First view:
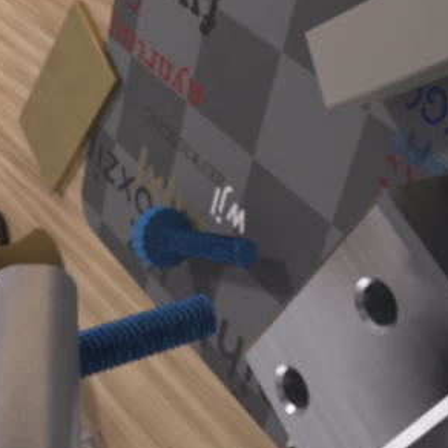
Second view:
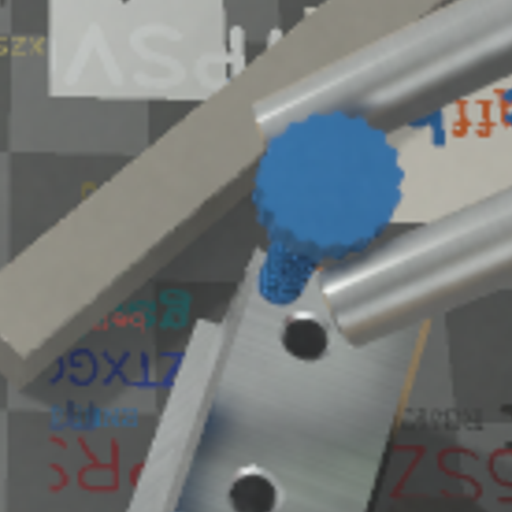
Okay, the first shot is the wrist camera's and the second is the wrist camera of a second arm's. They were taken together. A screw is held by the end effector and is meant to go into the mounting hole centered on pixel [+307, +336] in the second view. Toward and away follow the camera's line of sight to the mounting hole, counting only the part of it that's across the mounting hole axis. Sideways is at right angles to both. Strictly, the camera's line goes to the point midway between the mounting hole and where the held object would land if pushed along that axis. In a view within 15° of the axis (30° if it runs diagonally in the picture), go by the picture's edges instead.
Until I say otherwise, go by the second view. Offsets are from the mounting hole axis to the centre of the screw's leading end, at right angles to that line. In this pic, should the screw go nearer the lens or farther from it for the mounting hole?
Farther
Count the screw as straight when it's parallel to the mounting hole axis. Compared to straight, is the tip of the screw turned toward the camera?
No
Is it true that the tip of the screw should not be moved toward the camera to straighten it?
No
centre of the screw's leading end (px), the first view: (207, 314)
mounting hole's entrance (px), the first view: (375, 305)
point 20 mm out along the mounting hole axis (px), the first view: (289, 330)
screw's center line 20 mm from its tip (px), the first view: (103, 347)
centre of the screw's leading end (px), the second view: (280, 283)
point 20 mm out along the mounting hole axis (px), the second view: (338, 285)
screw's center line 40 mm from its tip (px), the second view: (325, 190)
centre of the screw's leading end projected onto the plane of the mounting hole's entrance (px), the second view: (243, 354)
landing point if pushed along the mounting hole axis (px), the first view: (324, 282)
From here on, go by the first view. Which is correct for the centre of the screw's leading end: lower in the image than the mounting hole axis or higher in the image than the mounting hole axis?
higher
